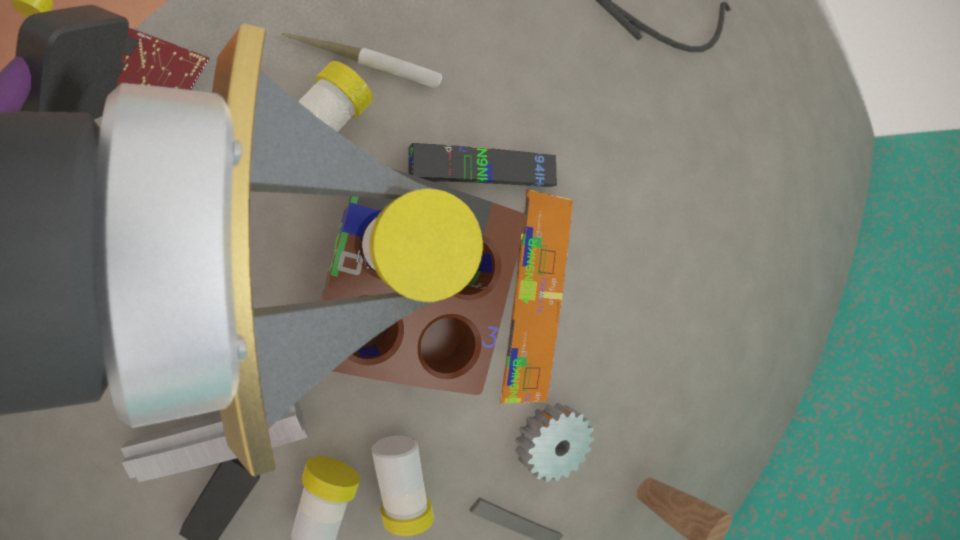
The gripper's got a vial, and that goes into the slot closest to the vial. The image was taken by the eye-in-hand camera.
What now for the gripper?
Shift the vial 1 mm to the right. Then guide it straight in.
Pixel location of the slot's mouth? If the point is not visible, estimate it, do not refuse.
(390, 244)
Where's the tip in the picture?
(393, 244)
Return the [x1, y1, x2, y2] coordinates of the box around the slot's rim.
[359, 213, 420, 275]
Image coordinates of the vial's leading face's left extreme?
(365, 244)
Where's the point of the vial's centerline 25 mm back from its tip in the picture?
(408, 244)
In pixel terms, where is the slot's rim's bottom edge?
(390, 275)
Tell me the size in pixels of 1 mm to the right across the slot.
2.5
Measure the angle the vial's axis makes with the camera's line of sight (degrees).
10
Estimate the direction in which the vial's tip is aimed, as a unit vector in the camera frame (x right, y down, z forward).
[-0.38, -0.07, 0.92]
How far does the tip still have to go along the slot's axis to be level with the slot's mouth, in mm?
Can't tell exactly from nearly end-on: about 0 to 12 mm. A look from the side would help.
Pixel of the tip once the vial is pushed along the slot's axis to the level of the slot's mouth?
(389, 244)
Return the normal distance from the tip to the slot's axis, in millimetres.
1
